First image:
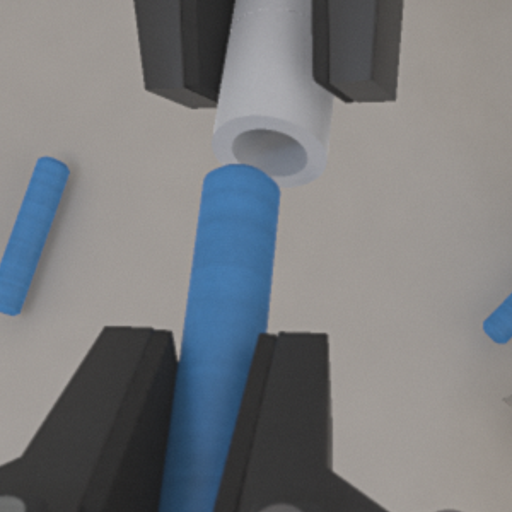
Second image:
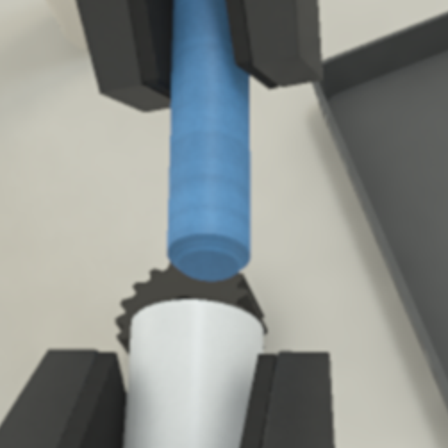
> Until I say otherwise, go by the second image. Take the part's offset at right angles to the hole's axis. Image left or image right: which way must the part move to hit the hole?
Image left
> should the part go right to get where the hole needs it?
no
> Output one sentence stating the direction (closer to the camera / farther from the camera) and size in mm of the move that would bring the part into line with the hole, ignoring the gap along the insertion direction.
Move it 4 mm farther from the camera.
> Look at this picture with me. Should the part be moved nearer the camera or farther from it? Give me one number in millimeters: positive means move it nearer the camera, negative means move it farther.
-4 mm
